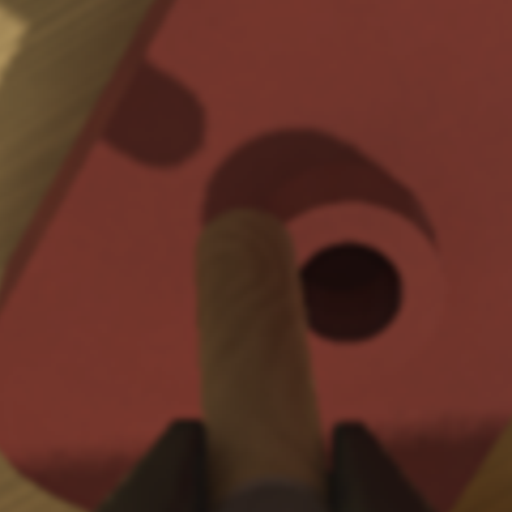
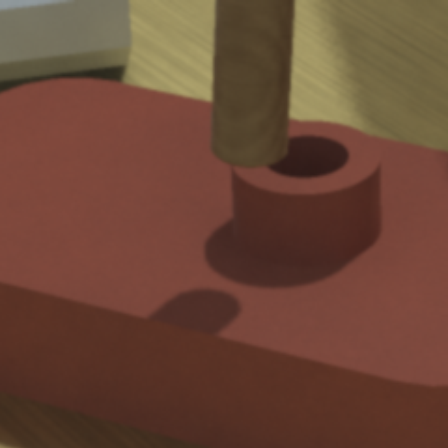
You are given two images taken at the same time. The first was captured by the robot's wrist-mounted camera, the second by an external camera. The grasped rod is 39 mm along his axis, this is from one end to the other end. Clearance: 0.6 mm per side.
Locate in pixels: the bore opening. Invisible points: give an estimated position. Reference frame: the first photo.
(348, 293)
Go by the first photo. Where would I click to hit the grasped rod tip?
(244, 252)
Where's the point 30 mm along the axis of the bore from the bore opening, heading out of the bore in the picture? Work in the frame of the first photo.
(373, 469)
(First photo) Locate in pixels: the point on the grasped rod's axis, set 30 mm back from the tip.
(264, 458)
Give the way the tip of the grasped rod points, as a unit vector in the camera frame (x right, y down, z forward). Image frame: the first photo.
[-0.06, -0.41, 0.91]
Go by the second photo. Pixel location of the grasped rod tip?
(248, 151)
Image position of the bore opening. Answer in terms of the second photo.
(305, 156)
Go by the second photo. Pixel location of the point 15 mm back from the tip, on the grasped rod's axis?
(254, 18)
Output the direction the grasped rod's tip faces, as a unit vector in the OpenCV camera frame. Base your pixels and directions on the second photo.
[-0.02, 0.82, 0.57]
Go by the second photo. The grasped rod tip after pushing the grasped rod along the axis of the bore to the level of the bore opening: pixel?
(250, 199)
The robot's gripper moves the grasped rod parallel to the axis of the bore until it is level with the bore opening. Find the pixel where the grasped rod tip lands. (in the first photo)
(243, 224)
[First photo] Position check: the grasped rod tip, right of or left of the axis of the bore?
left
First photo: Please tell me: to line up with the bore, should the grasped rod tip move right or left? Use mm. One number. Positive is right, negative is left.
8.1
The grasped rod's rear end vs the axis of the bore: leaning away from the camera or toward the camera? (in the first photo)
away
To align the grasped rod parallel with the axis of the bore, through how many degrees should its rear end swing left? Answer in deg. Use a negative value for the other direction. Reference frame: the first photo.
1.5
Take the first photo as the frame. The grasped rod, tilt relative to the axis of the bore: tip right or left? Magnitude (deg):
left, 1.5°
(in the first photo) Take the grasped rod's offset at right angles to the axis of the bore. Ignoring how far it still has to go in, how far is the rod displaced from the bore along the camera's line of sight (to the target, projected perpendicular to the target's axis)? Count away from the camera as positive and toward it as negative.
-7.1 mm
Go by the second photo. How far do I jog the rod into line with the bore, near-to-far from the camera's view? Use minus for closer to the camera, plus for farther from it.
+8.9 mm
